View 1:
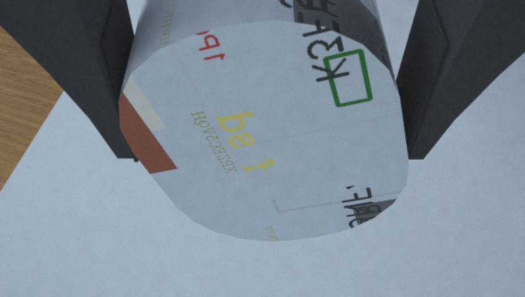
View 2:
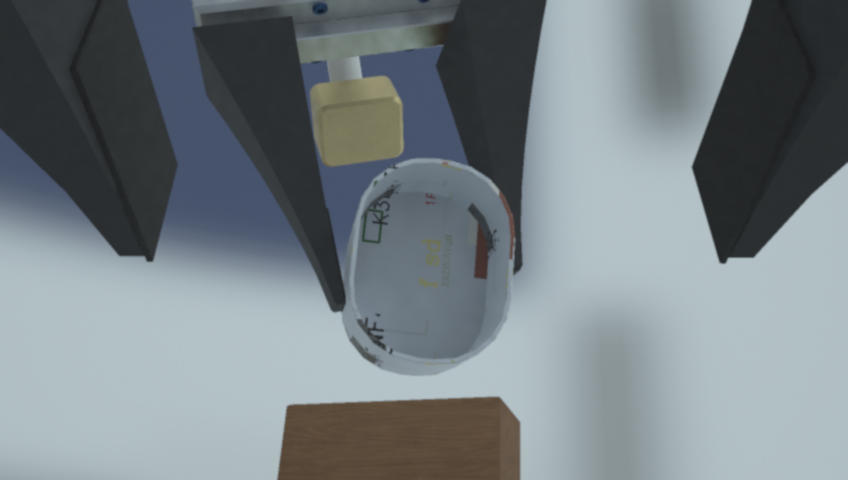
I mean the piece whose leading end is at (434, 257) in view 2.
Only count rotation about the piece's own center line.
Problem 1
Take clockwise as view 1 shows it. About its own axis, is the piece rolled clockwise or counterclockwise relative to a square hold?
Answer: Counterclockwise
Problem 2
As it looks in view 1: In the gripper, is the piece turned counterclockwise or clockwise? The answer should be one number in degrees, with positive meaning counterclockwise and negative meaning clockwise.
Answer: 18
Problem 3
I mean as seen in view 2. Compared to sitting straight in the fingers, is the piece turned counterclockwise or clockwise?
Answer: Clockwise
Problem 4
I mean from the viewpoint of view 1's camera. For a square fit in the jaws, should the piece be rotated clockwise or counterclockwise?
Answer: Clockwise
